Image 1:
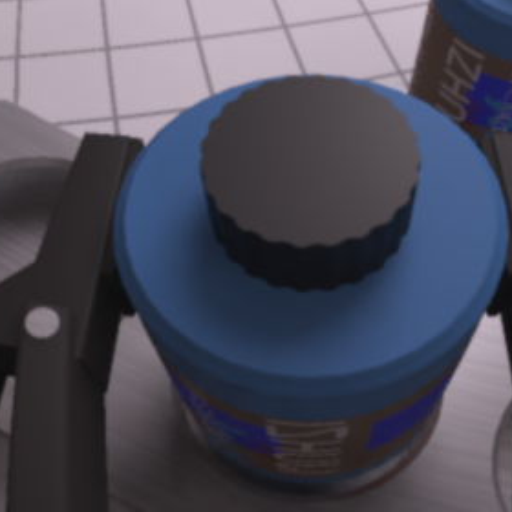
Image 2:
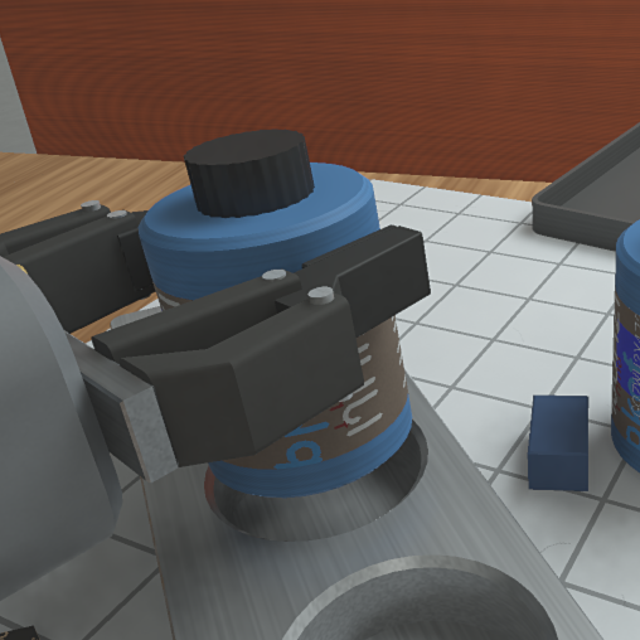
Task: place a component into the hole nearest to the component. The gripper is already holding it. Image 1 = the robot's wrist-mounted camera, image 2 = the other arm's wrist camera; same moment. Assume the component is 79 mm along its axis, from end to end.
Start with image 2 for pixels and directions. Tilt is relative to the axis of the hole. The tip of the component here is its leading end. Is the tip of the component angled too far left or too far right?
Too far right

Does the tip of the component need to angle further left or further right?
Further left

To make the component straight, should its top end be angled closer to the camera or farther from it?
It should be angled closer to the camera.
